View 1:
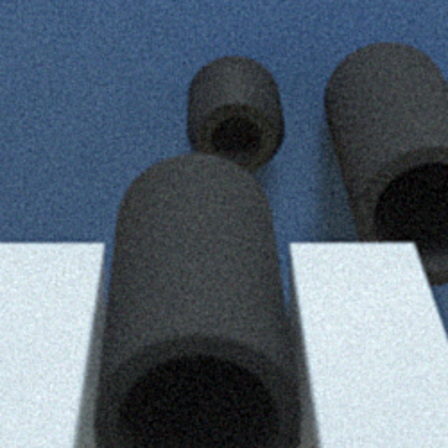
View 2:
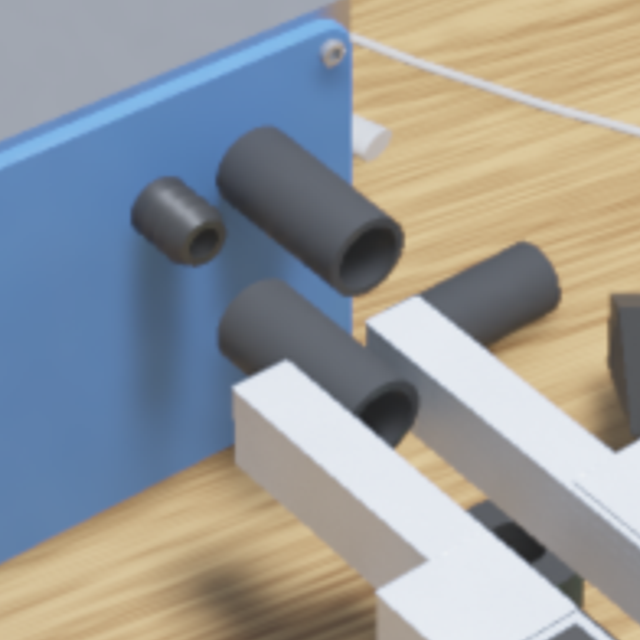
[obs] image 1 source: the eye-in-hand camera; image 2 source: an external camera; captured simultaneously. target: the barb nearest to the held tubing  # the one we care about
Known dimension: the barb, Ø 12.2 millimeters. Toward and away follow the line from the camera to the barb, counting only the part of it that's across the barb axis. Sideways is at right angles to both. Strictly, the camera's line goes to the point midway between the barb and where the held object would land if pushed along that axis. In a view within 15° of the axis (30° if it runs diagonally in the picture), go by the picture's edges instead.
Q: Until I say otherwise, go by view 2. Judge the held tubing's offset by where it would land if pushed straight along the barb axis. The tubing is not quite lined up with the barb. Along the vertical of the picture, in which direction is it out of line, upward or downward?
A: Downward
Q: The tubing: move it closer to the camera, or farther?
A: Farther
